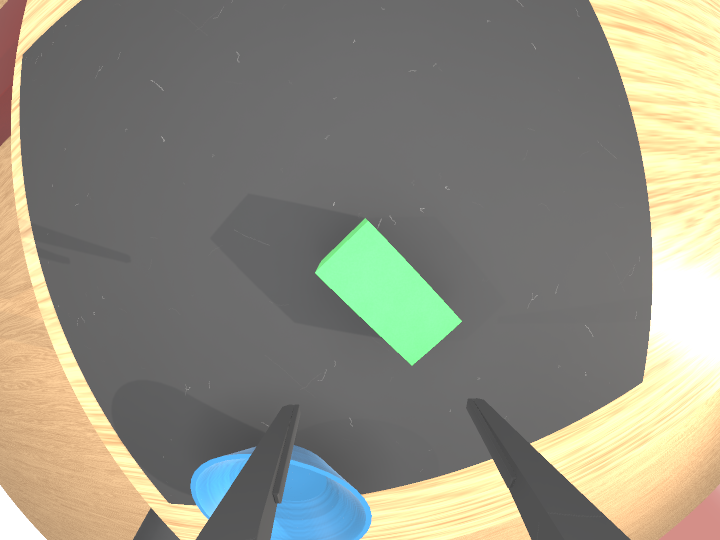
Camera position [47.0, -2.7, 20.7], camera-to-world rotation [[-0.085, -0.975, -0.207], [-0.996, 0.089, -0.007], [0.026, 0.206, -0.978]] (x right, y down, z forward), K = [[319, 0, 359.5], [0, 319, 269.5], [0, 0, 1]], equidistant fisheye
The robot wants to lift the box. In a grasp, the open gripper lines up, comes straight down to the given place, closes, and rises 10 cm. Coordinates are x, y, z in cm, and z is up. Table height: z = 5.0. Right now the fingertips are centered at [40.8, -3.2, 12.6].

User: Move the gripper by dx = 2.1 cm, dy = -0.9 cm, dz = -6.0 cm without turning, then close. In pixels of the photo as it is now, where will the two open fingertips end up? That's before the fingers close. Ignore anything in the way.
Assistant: [331, 290] and [444, 289]

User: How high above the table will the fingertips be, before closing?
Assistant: 1.6 cm

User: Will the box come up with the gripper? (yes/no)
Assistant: yes

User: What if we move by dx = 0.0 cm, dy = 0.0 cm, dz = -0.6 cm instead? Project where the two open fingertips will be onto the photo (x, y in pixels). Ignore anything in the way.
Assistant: [303, 399] and [460, 394]

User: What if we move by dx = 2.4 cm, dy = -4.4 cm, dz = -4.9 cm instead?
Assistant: [410, 283] and [519, 281]

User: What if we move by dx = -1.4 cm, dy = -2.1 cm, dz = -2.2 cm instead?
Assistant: [368, 400] and [496, 391]

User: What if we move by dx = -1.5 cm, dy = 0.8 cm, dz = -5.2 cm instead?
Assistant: [304, 371] and [415, 370]
